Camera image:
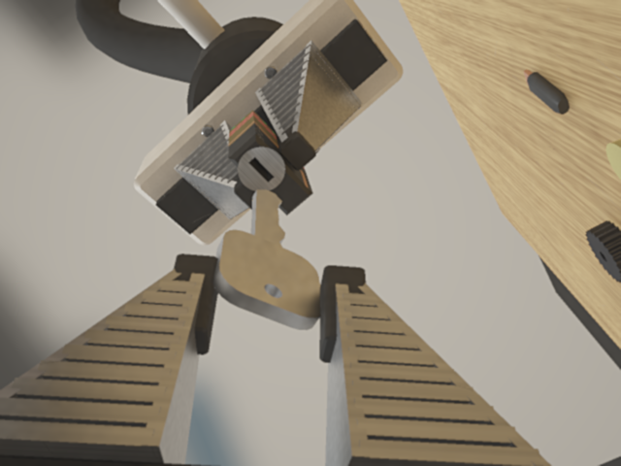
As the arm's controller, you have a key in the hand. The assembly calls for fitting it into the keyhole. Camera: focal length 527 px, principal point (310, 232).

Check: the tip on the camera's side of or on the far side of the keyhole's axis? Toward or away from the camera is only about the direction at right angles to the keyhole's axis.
Far side

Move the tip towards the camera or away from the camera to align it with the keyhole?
Towards

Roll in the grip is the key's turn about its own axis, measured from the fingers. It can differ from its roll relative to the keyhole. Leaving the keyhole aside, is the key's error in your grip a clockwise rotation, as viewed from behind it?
Yes

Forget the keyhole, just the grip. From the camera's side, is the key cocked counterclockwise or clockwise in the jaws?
clockwise

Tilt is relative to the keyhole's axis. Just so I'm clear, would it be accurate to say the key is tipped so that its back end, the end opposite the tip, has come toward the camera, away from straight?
No

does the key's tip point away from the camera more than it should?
no

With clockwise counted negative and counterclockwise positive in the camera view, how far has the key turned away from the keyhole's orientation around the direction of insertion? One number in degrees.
+20.7°

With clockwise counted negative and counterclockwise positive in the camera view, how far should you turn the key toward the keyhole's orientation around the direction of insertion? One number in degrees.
-20.7°

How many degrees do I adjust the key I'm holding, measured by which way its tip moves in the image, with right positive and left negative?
-3.4°

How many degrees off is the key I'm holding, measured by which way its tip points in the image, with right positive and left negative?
3.4°
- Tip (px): (268, 195)
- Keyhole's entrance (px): (261, 169)
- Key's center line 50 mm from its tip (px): (269, 303)
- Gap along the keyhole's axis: 17.7 mm
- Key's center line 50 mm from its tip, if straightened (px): (283, 294)
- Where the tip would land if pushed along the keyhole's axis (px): (265, 172)
